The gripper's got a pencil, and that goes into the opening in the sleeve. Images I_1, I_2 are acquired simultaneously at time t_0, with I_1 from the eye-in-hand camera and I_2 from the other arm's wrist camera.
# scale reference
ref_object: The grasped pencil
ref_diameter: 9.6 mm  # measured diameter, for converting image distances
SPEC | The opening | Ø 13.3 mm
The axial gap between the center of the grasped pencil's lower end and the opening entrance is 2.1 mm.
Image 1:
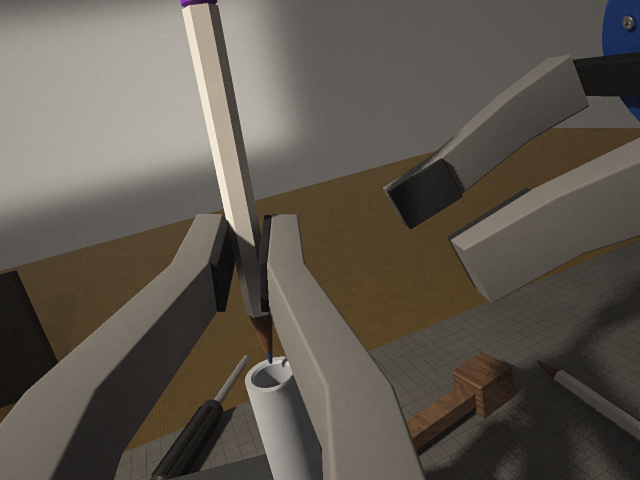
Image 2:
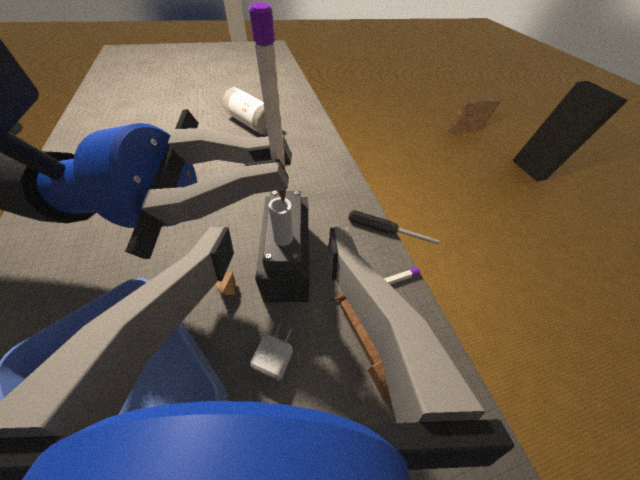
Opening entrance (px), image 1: (272, 373)
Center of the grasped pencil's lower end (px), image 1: (270, 363)
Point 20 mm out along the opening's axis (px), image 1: (258, 322)
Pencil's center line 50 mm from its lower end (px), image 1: (243, 226)
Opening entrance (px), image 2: (279, 205)
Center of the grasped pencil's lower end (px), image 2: (283, 203)
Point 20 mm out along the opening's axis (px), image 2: (277, 187)
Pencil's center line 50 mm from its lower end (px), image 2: (277, 154)
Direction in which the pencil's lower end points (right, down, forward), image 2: [-0.05, 0.53, 0.85]
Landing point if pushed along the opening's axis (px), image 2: (283, 205)
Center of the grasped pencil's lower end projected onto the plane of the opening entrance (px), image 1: (272, 368)
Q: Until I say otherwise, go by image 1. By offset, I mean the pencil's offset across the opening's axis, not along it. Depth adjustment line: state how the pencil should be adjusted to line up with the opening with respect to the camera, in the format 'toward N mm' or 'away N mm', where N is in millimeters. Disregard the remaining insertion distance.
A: toward 3 mm
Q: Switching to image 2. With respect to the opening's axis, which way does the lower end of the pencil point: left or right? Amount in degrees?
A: Right, 0.9°
